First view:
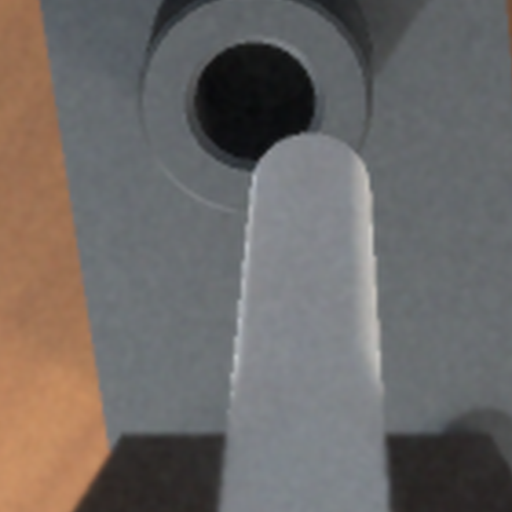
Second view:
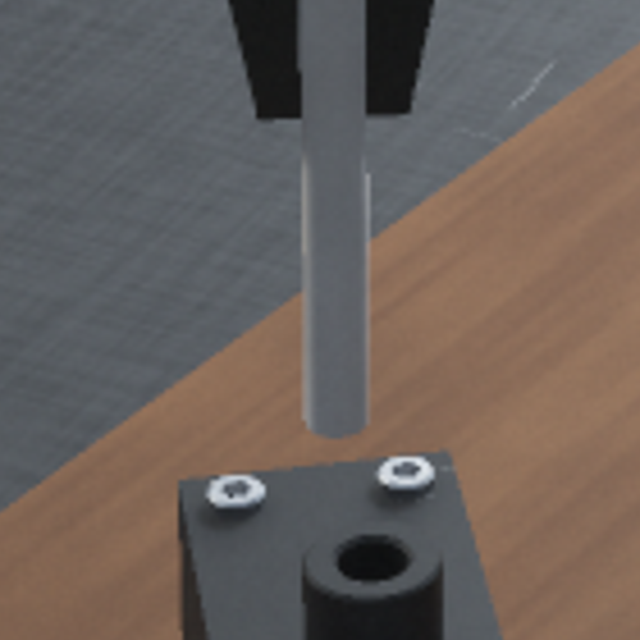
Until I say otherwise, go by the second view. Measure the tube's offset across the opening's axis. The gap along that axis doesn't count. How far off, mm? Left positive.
3 mm

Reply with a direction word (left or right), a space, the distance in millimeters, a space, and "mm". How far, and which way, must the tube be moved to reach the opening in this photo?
right 3 mm

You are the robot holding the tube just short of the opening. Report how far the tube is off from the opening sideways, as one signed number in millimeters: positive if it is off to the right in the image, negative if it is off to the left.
-3 mm
